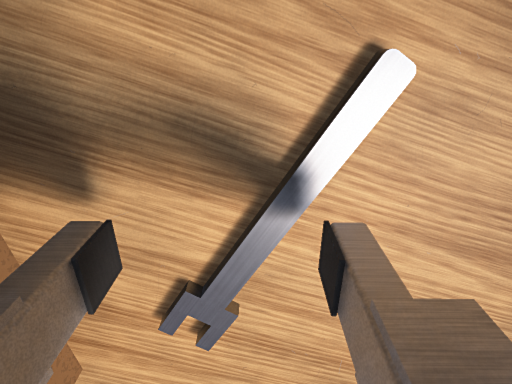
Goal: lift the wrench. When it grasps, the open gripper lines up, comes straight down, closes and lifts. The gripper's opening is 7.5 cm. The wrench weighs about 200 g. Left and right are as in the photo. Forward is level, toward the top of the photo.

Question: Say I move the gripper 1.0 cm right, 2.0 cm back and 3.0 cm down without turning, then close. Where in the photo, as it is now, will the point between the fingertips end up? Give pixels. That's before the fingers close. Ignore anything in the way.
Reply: (247, 242)

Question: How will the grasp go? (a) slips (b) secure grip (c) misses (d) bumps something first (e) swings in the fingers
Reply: b
